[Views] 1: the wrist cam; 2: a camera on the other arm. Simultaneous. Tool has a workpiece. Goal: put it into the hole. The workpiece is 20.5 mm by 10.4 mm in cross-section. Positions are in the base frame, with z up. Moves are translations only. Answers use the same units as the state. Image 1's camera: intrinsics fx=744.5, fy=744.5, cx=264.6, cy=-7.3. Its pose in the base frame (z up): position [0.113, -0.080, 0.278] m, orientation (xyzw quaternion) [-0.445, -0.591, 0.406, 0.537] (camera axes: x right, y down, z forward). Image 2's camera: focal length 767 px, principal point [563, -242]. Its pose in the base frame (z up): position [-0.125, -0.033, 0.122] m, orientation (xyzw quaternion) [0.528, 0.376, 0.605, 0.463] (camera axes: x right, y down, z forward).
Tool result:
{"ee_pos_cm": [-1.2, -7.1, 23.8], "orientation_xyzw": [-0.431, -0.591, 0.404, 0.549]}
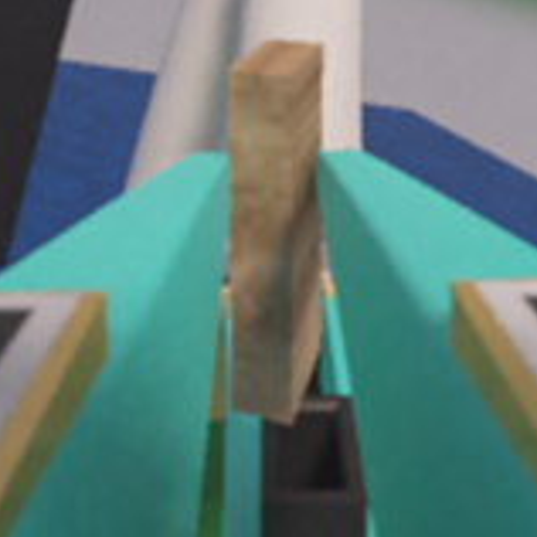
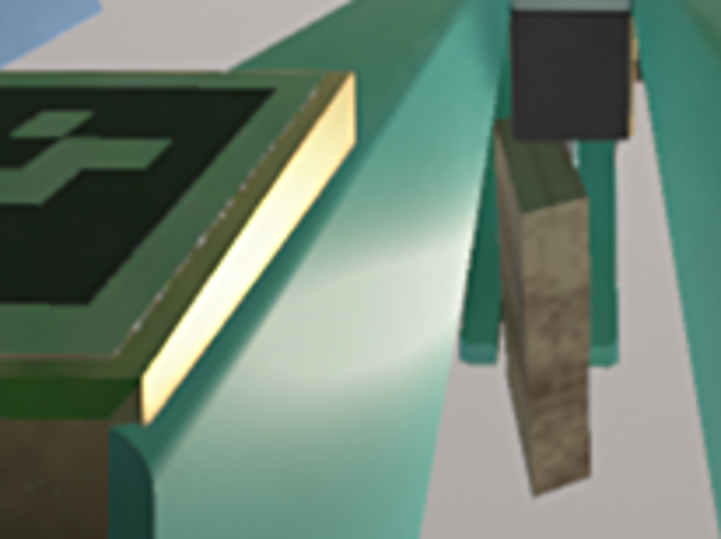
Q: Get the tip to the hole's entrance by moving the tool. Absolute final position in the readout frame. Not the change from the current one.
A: [-1.0, -6.3, 22.9]
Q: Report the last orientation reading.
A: [-0.431, -0.591, 0.404, 0.549]
